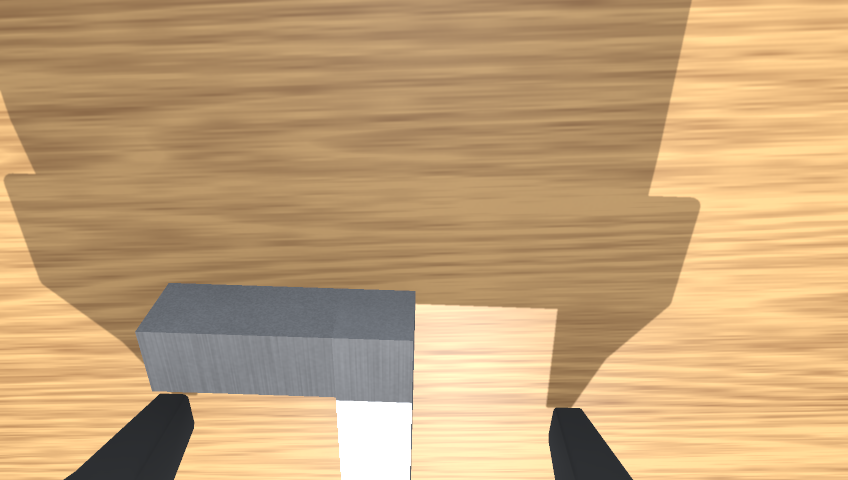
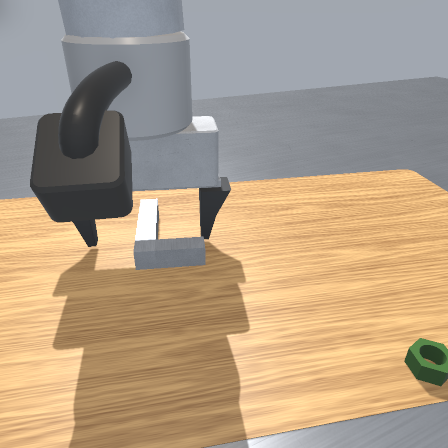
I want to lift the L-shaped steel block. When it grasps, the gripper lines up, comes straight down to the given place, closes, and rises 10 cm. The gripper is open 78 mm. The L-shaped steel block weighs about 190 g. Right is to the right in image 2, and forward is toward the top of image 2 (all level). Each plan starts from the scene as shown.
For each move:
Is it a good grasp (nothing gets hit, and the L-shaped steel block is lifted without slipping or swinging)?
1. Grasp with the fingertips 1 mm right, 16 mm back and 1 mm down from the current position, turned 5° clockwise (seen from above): No
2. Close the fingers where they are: Yes
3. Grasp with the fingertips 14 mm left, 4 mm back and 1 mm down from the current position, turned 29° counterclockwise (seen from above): Yes
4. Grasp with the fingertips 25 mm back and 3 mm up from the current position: No
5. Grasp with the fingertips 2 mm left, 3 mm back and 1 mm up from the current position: Yes
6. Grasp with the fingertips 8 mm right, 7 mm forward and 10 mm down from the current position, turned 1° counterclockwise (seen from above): No
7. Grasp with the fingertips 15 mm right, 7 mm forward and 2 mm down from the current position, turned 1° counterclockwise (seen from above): Yes
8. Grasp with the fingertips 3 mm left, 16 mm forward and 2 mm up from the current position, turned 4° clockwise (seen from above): Yes
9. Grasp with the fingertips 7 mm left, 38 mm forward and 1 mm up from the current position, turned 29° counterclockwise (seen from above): Yes
